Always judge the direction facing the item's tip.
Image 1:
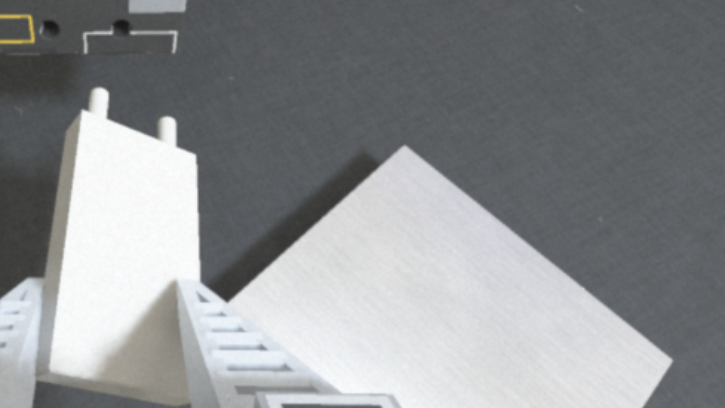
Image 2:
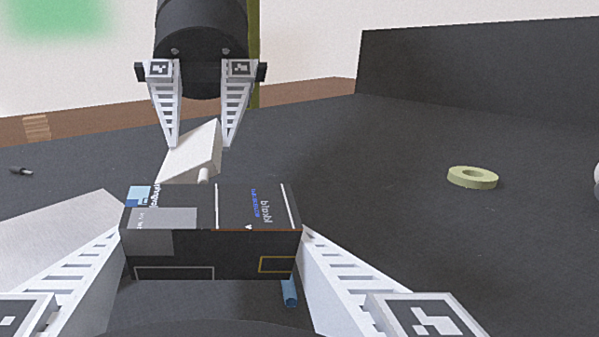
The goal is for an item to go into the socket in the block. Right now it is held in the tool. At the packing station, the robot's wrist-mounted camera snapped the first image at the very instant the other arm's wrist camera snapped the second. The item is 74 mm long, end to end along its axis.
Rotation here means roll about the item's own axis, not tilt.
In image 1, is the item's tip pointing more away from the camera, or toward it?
Away
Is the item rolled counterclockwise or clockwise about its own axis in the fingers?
Counterclockwise
